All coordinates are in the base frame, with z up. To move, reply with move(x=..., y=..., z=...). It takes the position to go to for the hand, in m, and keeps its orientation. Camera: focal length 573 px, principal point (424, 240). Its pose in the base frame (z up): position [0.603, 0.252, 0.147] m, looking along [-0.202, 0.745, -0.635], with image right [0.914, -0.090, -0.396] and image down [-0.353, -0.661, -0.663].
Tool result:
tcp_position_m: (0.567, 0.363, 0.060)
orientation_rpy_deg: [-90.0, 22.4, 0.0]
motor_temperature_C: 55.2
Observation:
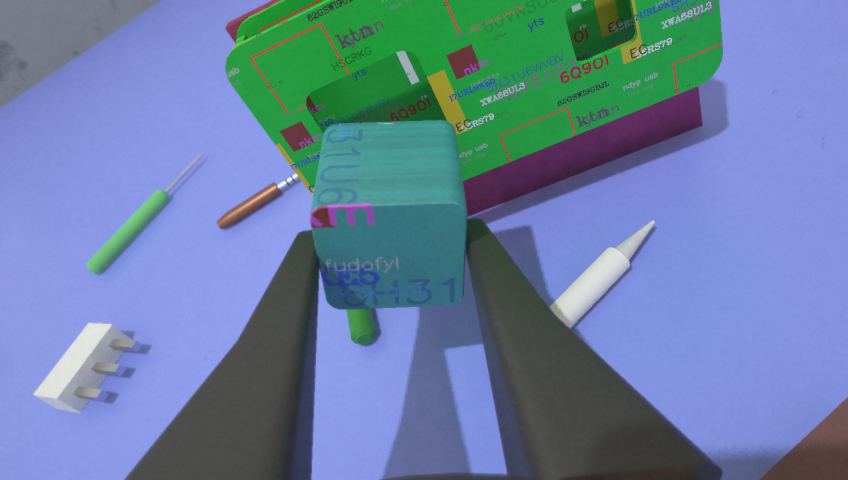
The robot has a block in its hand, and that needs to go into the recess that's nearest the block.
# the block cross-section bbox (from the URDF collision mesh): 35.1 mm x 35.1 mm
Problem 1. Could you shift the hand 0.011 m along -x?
move(x=0.556, y=0.363, z=0.060)
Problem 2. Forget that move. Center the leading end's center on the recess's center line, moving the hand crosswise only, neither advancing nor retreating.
move(x=0.567, y=0.363, z=0.065)
